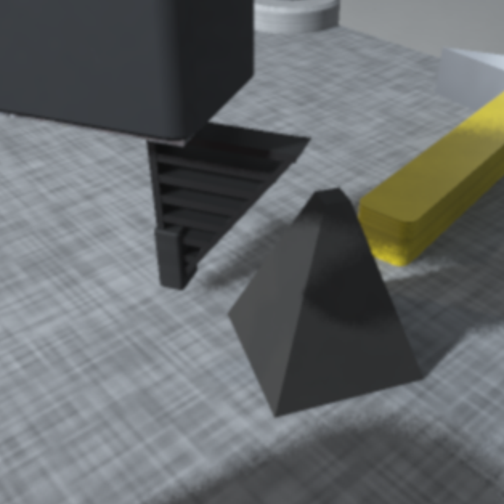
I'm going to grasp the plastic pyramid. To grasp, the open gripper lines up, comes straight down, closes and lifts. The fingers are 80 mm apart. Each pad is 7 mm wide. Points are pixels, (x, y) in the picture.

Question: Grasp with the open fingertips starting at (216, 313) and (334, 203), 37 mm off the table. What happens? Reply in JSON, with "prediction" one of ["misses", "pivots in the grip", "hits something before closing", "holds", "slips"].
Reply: {"prediction": "slips"}
